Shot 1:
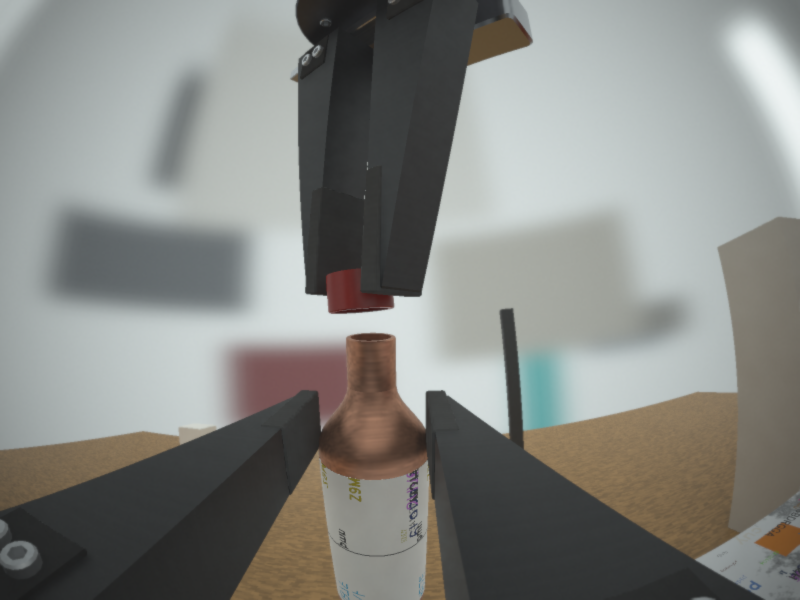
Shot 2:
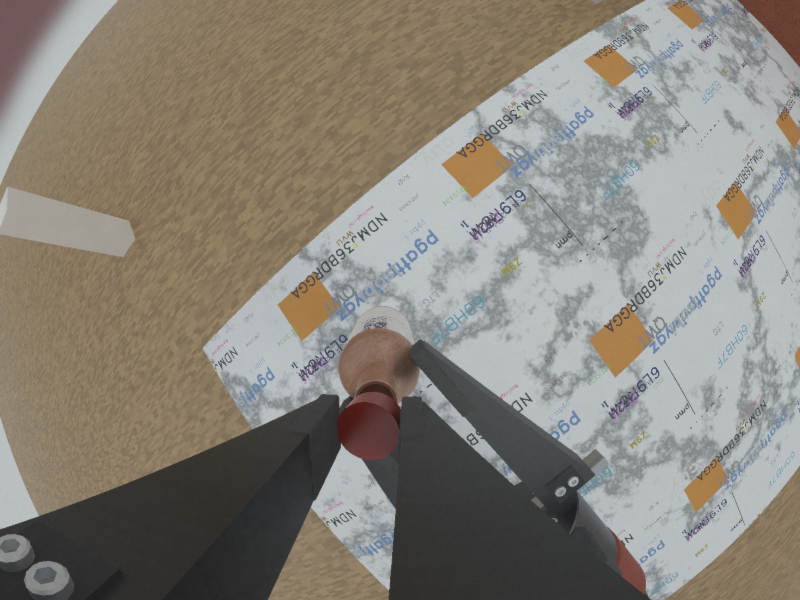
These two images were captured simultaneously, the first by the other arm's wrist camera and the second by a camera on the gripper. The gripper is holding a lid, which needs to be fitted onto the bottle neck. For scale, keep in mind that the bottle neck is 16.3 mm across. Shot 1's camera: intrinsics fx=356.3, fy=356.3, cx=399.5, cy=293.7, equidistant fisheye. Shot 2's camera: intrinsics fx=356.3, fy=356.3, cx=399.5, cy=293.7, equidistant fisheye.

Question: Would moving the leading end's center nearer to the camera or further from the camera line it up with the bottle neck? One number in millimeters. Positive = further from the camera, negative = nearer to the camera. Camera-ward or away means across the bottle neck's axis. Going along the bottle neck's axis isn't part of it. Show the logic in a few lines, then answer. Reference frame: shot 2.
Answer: Shot 2: leading end at (374, 419), bottle neck at (376, 400)
Shot 1: leading end at (361, 310), bottle neck at (370, 336)
Let g be the gap along the axis, d the offset away from shot 2's camera, and s the offset to the right in shot 2
s ≈ 0.2 mm
In shot 2 it looks 6.9 mm out along the axis: 0.39 g + 0.92 d = 6.9
In shot 1 it looks 8.3 mm out along the axis: 0.98 g - 0.11 d - 0.14 s = 8.3
Solving: g = 8.9 mm, d = 3.7 mm
Answer: -3.7
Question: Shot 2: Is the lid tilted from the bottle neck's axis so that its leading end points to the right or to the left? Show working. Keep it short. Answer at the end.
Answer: Leading end at (374, 419)
10 mm back along its center line: (368, 430)
If it were straight, that would be at (373, 432)
The difference has a component of 5.5 px to the left
At about 3.05 px/mm, that's 5.5 / 3.05 = 1.8 mm
Its rear end leans asin(1.8 / 10) = 10° that way, so its leading end points to the right
Answer: right
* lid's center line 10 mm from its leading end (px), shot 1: (359, 279)
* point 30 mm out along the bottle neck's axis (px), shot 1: (369, 244)
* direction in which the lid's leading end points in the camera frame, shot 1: [0.09, 0.99, -0.11]
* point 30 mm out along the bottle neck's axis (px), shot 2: (372, 438)
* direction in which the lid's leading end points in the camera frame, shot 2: [0.15, -0.03, 0.99]
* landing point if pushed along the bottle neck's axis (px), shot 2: (375, 409)
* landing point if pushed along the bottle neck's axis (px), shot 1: (362, 338)
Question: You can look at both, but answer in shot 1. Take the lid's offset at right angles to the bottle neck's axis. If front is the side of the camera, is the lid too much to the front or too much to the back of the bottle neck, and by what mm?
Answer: Too much to the front, 2.4 mm.
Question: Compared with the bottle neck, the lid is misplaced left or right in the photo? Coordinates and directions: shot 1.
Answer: Left
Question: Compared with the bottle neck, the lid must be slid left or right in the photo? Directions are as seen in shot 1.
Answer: Right
